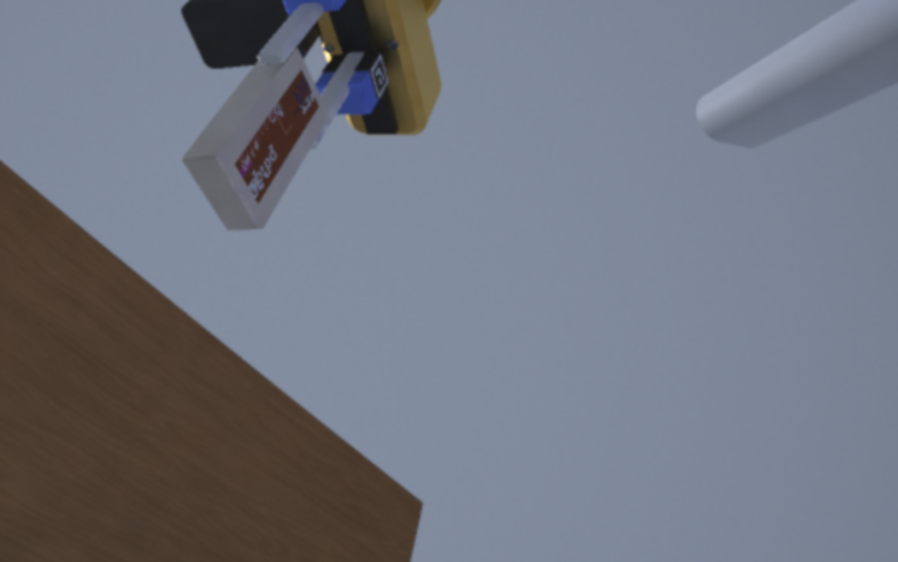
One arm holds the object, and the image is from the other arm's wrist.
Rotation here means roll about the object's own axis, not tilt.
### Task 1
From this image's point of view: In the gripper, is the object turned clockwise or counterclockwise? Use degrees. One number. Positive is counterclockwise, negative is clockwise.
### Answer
6
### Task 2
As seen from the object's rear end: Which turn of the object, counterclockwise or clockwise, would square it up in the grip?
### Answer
Counterclockwise
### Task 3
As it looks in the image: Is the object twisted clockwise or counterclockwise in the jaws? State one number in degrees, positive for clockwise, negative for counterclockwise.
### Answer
-6
